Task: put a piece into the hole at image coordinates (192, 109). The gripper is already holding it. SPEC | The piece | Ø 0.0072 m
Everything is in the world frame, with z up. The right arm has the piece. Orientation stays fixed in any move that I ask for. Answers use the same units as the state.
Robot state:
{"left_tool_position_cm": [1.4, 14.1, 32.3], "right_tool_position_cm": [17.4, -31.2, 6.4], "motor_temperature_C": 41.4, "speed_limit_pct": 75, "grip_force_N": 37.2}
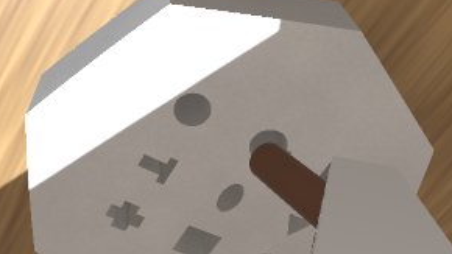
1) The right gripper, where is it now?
[17.4, -31.2, 6.4]

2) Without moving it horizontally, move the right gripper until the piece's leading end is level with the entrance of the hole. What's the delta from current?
[0.0, 0.0, -2.2]

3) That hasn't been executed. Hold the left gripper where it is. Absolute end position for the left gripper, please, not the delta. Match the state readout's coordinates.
[1.4, 14.1, 32.3]
